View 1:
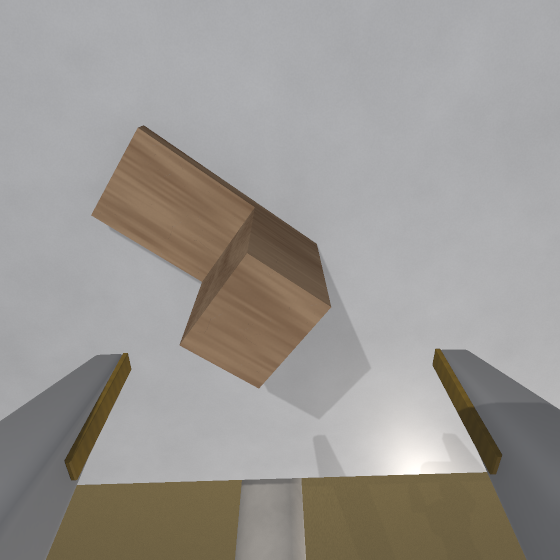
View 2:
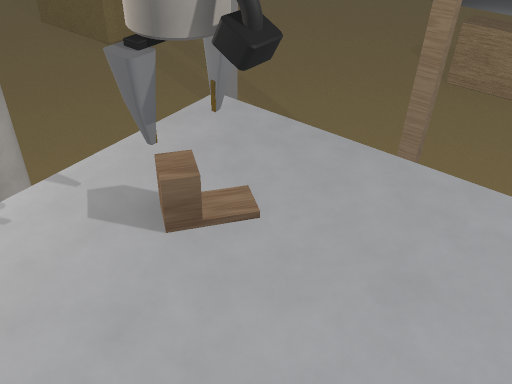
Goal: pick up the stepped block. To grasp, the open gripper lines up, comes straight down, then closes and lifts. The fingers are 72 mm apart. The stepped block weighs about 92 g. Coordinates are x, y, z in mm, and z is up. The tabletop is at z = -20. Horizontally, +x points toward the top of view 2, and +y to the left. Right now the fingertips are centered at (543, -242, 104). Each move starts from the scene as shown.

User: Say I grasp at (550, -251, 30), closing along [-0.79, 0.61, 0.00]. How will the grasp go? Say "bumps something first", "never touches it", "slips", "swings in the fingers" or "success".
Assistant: slips

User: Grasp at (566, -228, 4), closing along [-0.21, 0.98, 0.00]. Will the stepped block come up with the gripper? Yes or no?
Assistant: Yes

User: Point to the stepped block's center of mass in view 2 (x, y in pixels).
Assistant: (188, 193)

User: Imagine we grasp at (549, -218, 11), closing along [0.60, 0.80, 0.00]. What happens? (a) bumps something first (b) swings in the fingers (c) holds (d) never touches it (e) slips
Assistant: e

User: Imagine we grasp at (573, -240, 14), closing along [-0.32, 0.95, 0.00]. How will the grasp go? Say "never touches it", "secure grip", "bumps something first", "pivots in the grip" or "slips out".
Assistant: secure grip

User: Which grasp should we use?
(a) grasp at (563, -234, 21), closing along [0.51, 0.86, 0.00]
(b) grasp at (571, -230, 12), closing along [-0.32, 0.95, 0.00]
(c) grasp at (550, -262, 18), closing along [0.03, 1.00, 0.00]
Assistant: (b)

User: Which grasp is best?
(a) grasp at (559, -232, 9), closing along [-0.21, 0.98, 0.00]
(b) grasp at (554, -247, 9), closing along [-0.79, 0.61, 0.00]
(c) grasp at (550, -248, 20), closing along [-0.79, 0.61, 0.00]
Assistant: (a)

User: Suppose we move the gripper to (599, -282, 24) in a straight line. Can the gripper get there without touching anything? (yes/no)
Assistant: no

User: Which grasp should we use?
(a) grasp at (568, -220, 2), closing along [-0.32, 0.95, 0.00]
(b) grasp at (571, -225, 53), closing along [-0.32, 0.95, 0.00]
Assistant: (a)

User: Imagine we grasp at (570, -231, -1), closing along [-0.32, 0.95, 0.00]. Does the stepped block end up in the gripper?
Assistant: Yes.
